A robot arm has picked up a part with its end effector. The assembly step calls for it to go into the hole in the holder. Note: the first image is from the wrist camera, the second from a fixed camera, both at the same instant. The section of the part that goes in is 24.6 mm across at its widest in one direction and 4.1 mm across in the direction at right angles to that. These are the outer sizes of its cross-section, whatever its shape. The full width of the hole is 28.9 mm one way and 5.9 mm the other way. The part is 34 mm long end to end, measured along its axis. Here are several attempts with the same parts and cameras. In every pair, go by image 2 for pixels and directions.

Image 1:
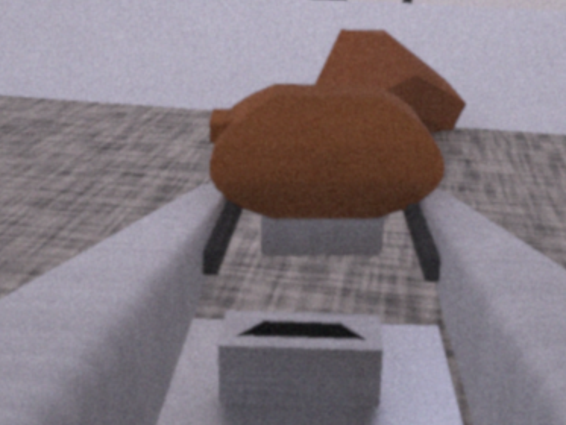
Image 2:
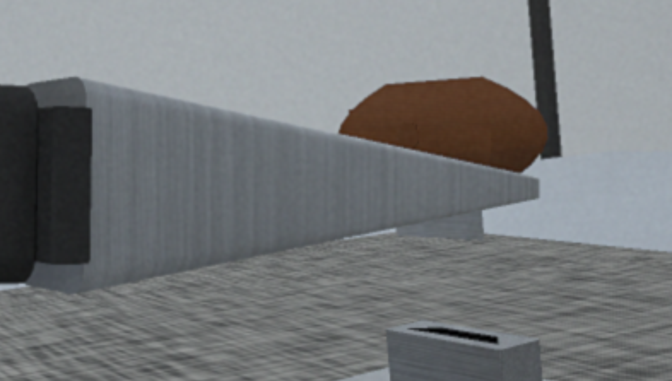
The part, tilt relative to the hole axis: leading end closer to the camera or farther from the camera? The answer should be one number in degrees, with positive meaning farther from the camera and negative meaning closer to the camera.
0

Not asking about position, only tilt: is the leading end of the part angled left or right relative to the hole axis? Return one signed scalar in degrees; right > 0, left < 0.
0

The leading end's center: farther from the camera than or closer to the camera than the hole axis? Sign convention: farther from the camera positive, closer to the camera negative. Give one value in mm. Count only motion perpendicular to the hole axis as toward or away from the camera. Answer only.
-6.7

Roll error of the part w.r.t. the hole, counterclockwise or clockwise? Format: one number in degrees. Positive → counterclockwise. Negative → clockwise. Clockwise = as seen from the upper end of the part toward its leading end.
5

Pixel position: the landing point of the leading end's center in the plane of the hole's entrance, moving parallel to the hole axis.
(453, 340)

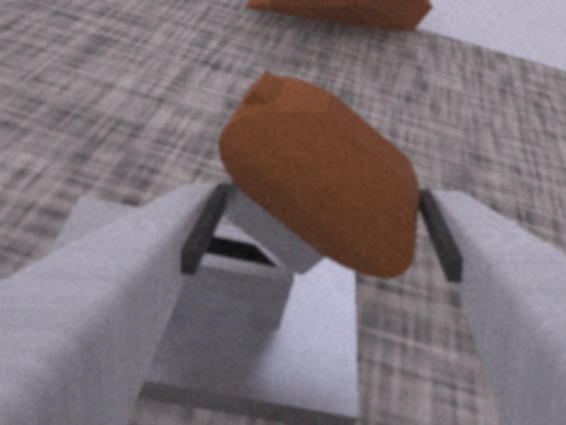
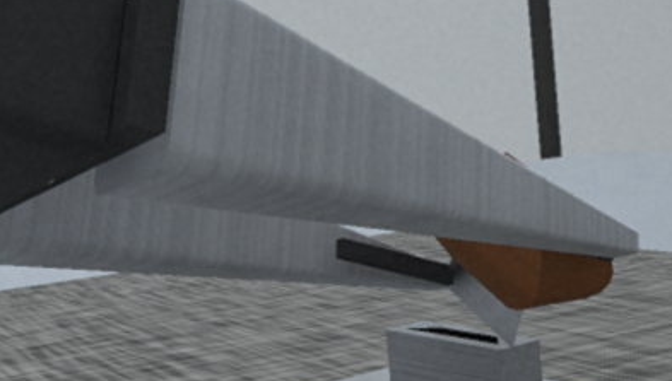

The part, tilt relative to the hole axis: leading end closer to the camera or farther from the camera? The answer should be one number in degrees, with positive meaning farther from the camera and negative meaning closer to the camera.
22

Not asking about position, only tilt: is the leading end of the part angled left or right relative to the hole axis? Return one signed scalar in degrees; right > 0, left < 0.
-15

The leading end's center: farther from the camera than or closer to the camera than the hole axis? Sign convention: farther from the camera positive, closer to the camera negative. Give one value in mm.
-6.4

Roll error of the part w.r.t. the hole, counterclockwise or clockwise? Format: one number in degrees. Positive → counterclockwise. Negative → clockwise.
-9

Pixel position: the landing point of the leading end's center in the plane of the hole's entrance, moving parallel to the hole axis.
(486, 339)
